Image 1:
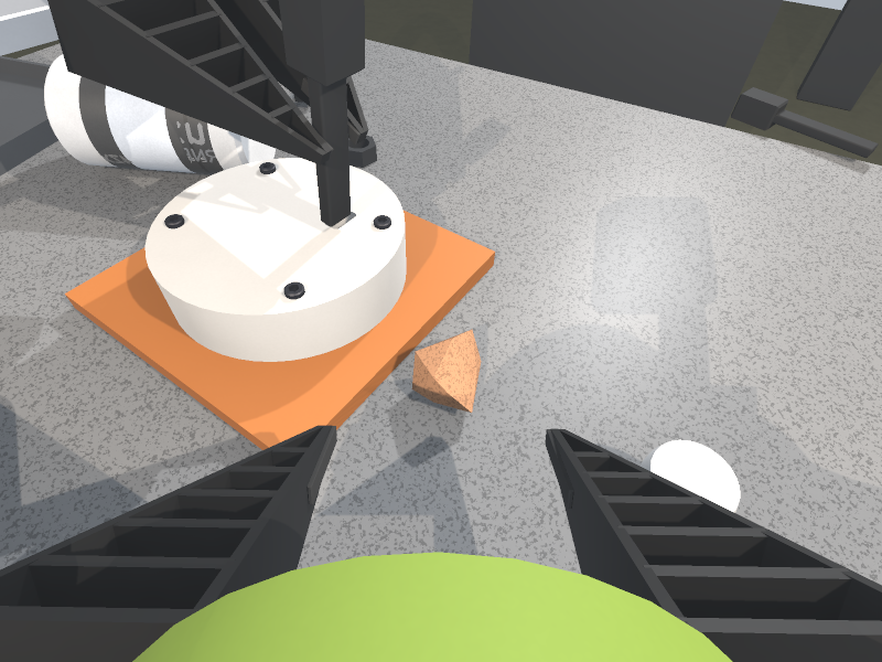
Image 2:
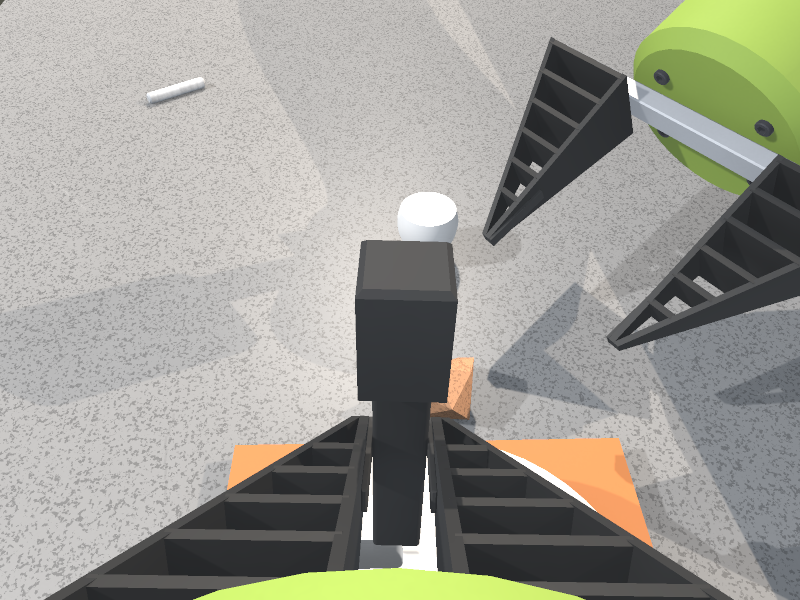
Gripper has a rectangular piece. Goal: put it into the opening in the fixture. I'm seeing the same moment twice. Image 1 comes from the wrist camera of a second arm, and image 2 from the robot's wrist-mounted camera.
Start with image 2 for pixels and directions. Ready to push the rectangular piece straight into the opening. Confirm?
No. Swing the rectangular piece's back end 7° to the near side, pivoting on its leading end. Twist it 2° counterclockwise, as seen from its back end. Shift the rectangular piece 0.0041 m left and 0.0023 m to the near side. Then slide it straight in.
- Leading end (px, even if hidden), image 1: (336, 217)
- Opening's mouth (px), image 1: (340, 219)
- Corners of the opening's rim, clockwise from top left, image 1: (323, 223), (344, 208), (357, 214), (336, 230)
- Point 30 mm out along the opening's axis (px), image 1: (328, 137)
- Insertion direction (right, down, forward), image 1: [-0.03, 0.66, 0.75]
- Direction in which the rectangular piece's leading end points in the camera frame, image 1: [-0.11, 0.59, 0.80]
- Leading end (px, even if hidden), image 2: (396, 535)
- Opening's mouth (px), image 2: (377, 553)
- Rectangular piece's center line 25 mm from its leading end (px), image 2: (399, 465)
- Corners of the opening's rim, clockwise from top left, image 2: (352, 540), (402, 539), (403, 567), (352, 569)
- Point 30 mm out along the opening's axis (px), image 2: (374, 488)
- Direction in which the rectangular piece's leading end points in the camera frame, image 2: [-0.02, 0.78, 0.63]
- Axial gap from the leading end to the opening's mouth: 0.0039 m
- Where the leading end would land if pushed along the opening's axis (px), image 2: (396, 543)
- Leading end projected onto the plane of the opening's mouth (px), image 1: (337, 227)
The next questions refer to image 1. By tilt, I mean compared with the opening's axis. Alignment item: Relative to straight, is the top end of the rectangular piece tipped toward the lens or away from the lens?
The top end is tipped 6° toward the lens.
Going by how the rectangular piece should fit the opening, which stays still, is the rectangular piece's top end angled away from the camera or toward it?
The top end is angled 6 degrees toward the camera.
